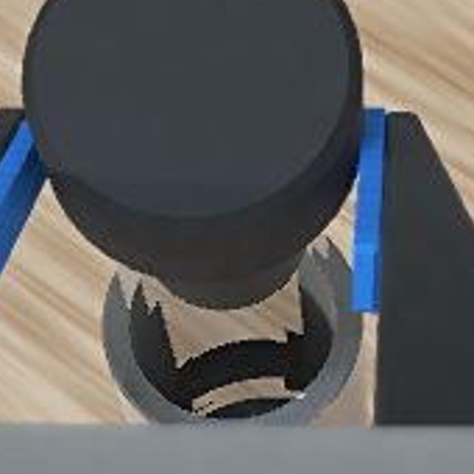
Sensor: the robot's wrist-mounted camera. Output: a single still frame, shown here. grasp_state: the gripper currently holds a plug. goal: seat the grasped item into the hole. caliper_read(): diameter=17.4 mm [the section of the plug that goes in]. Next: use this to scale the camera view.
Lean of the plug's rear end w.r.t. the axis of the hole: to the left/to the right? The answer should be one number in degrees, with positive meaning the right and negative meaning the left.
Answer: -1

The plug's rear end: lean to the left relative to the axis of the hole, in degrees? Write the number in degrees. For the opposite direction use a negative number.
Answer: 1

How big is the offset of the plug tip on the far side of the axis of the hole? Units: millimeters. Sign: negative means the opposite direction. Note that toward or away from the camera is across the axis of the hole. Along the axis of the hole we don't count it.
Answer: 4.0

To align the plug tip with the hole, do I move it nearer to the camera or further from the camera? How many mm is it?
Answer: nearer, 4.0 mm

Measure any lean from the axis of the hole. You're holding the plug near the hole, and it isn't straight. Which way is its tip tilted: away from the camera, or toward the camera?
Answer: away

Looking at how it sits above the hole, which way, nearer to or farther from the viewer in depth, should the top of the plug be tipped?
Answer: Away from the viewer

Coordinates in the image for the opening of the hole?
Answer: (232,320)

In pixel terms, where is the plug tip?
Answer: (224,230)

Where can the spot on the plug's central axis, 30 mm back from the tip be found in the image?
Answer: (196,94)

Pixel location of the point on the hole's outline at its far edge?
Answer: (215,225)

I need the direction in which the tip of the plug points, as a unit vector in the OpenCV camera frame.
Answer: [0.00, 0.35, 0.94]

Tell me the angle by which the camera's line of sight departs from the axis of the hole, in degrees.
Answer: 19°

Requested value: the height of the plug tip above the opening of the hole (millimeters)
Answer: 11.4 mm

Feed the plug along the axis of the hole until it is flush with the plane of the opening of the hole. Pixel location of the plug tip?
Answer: (232,276)

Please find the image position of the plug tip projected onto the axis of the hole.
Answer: (224,275)
